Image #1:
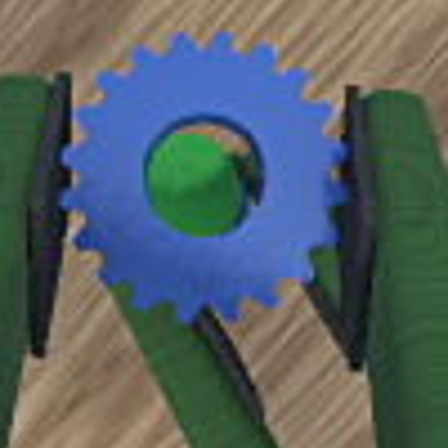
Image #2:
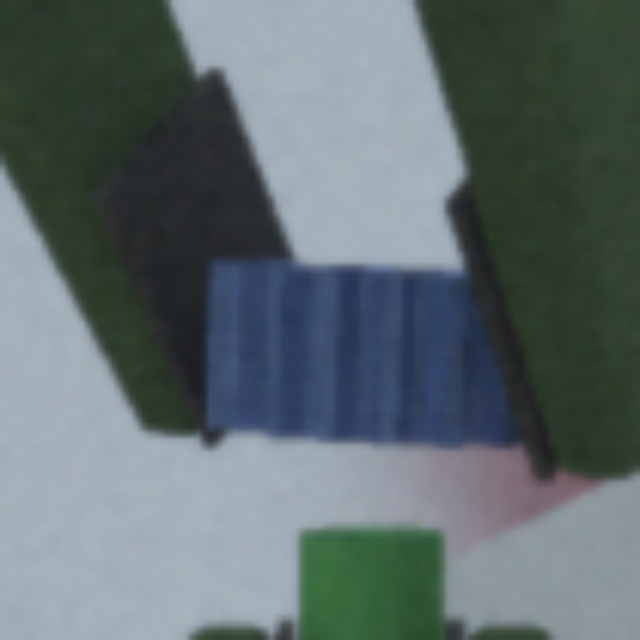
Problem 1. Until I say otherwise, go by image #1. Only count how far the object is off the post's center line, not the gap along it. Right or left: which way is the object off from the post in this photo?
It's off to the right.

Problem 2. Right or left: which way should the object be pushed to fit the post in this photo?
It should be pushed to the left.

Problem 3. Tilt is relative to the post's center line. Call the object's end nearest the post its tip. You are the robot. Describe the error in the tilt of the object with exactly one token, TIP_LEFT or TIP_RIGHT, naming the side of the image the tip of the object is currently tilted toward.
TIP_LEFT
